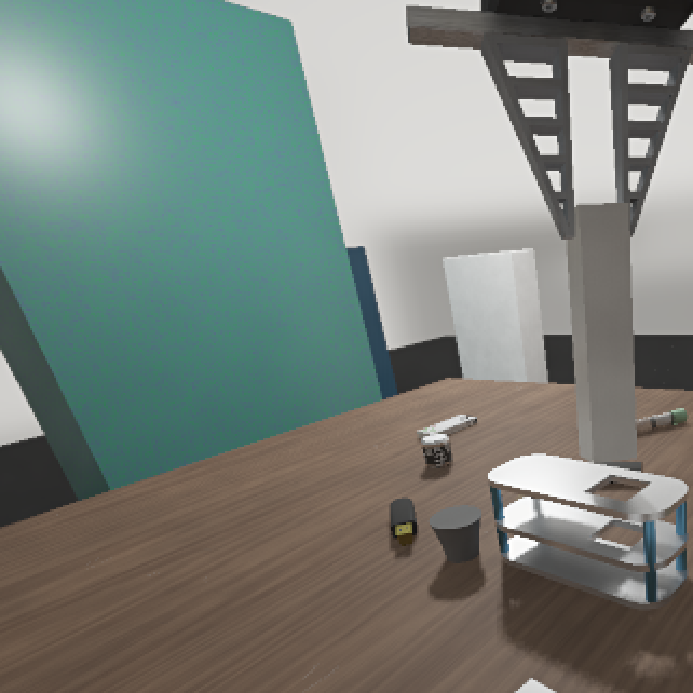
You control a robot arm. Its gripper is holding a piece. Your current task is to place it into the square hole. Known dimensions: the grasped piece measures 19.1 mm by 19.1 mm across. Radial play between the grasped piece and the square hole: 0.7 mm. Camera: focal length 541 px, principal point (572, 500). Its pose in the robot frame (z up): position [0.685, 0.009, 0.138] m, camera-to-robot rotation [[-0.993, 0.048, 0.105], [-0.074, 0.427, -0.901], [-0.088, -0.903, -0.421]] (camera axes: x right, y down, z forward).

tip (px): (607, 456)
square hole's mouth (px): (617, 487)
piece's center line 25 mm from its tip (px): (604, 397)
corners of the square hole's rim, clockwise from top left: (584, 491), (610, 474), (650, 482), (625, 501)
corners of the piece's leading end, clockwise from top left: (579, 455), (620, 450), (637, 458), (593, 463)
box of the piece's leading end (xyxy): [579, 450, 637, 463]
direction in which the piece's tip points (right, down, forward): [0.07, 0.96, 0.28]
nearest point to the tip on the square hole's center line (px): (616, 460)
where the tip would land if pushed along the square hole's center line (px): (609, 483)
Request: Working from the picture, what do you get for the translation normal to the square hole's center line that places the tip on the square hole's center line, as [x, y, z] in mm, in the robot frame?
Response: [-3.6, 4.6, 0.0]
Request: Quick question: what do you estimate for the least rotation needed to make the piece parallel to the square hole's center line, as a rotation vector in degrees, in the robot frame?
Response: [-9, 1, 0]
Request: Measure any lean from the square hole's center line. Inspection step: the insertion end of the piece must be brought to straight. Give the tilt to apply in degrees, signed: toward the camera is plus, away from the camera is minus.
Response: -9°
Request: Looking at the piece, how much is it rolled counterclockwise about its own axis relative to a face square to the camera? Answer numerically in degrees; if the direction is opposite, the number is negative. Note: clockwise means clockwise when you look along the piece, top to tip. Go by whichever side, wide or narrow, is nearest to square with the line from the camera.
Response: +19
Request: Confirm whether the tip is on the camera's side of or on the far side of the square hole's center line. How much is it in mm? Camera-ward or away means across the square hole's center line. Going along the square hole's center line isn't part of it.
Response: Hard to tell from this view: somewhere between 2.0 mm to the far side and 12.0 mm to the far side. A closer look or another angle would help.
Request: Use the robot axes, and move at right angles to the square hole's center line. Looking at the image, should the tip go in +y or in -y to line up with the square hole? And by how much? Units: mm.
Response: Unclear from this view: somewhere between 1.0 mm +y and 11.0 mm +y. I'd look again from closer, or from another side.
